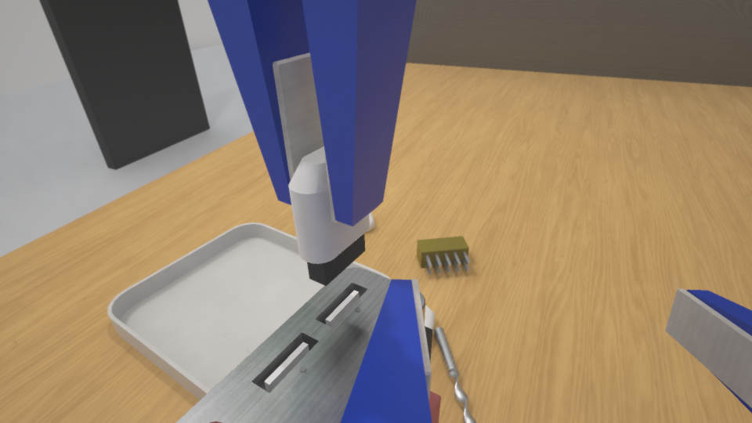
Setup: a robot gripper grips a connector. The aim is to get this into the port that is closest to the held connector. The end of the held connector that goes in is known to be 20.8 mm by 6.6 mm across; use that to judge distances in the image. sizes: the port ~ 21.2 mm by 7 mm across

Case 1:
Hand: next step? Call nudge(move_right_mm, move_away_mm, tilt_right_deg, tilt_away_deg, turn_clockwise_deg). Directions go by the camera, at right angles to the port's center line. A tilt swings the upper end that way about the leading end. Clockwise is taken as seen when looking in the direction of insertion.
nudge(0.1, 0.1, 0, 0, -1)

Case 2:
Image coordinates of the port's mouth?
[342, 303]

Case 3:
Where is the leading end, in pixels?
[338, 264]

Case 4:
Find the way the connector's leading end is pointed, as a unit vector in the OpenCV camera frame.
[0.02, 0.85, 0.53]

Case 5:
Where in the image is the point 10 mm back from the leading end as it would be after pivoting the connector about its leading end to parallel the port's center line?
[336, 239]

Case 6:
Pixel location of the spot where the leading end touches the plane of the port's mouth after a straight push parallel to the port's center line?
[342, 303]
